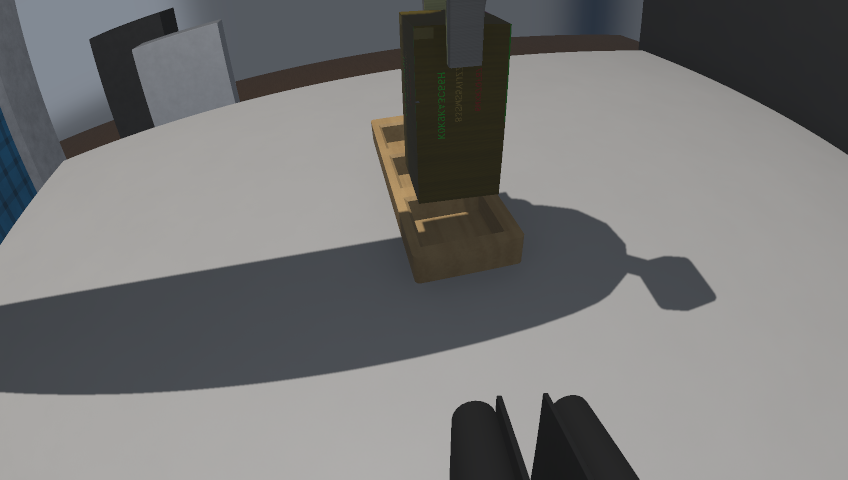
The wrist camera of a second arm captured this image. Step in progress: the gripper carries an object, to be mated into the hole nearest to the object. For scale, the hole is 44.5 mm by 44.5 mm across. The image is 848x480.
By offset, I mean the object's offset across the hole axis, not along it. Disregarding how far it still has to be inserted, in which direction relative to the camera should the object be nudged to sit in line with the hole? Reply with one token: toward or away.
away

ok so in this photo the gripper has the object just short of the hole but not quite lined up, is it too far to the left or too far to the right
too far to the left

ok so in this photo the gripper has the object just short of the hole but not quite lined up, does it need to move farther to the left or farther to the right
farther to the right

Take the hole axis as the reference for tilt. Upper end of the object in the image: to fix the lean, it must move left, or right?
left

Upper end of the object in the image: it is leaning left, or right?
right
